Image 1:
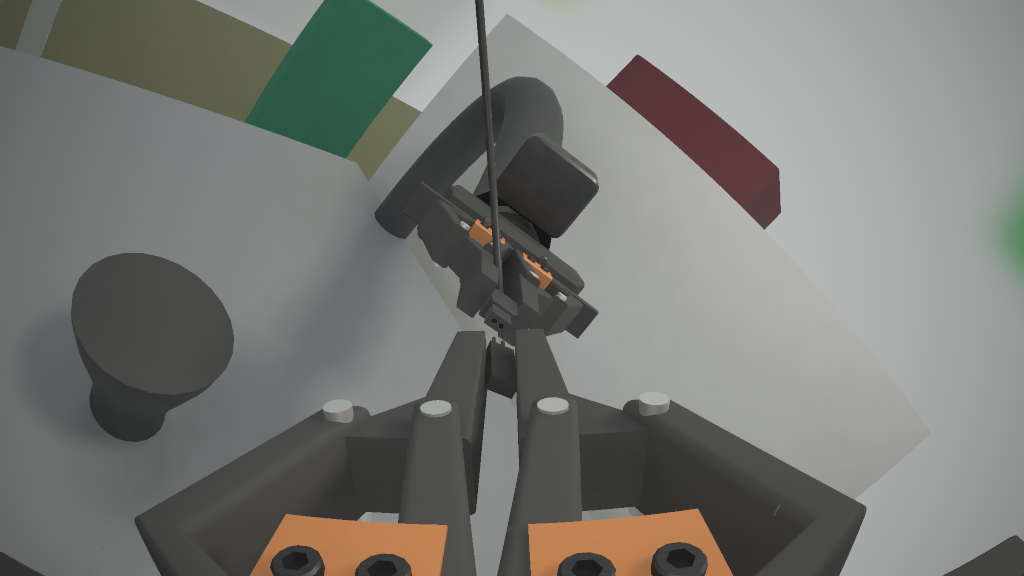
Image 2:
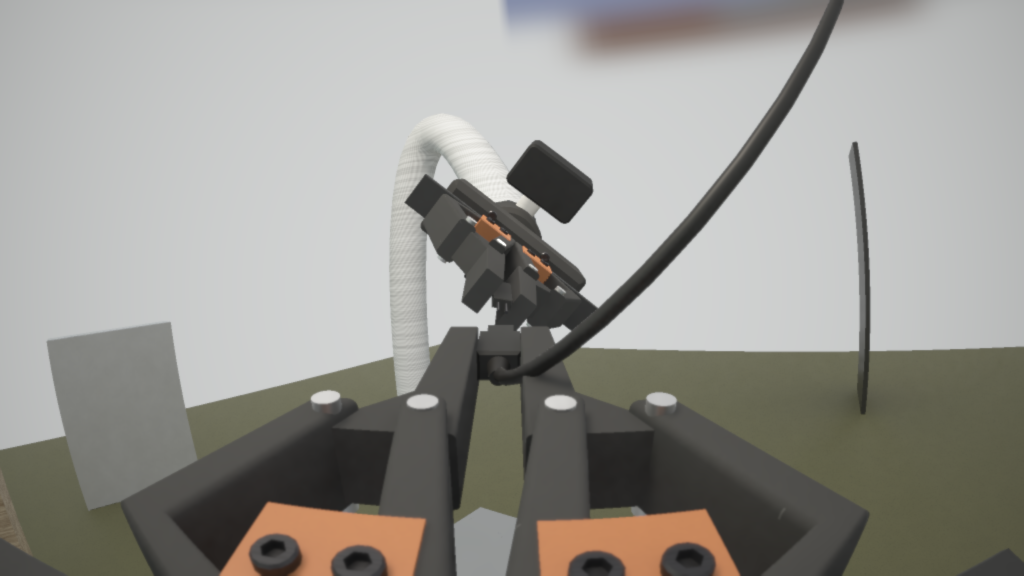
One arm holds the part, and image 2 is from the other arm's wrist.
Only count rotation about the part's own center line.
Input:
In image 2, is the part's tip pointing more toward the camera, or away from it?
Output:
Toward

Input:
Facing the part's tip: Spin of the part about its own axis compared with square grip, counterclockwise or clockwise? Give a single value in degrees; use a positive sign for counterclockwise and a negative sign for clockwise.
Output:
26.8

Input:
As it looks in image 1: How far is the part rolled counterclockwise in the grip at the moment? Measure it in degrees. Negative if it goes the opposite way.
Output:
-26.8
